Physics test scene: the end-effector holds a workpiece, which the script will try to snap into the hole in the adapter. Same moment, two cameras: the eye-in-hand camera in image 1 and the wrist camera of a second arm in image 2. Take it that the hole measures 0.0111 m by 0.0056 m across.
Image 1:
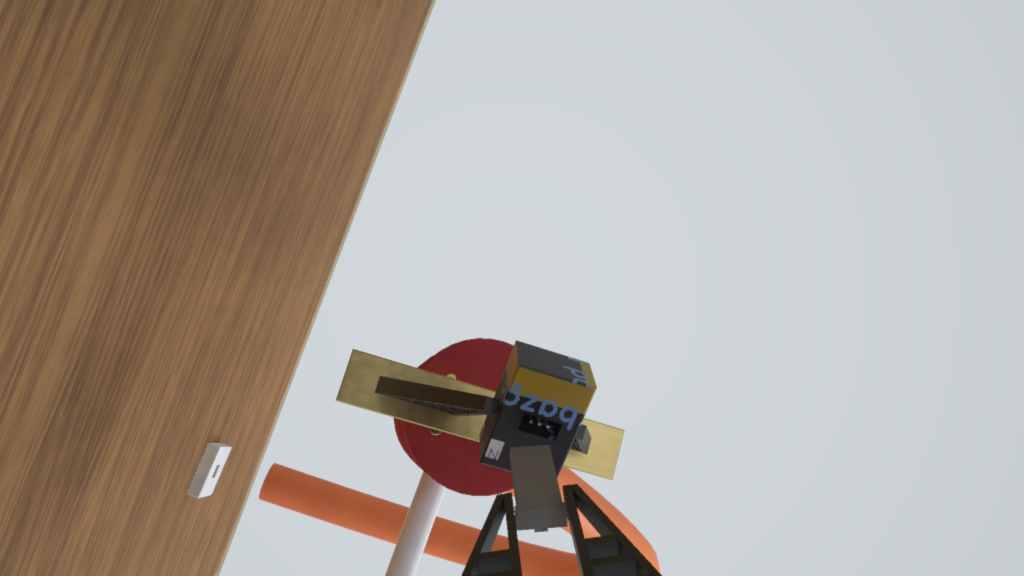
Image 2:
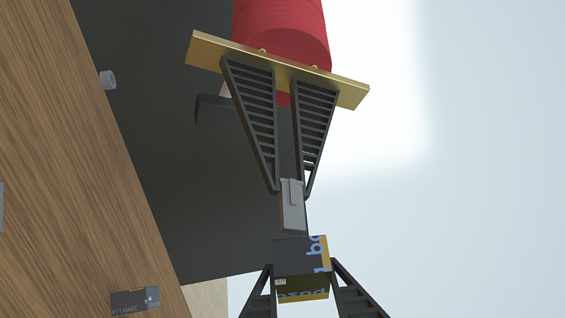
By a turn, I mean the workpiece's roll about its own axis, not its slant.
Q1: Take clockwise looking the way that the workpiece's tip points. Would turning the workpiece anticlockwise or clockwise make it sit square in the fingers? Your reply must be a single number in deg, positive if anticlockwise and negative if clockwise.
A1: 4

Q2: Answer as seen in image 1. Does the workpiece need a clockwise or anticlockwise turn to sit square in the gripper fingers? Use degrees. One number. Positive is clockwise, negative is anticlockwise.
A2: -4
